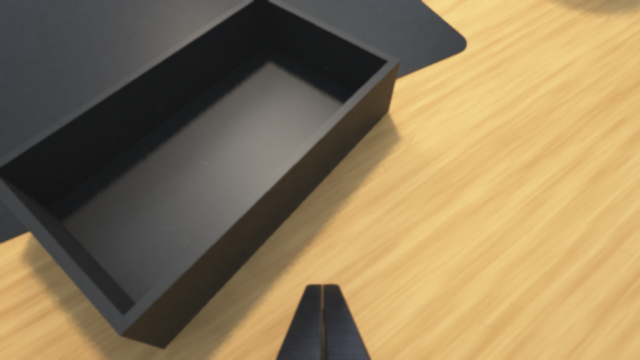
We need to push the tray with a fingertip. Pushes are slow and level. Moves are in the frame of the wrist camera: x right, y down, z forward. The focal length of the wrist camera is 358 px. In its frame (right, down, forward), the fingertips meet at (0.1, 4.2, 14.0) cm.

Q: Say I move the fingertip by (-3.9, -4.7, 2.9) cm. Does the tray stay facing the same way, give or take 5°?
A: Yes
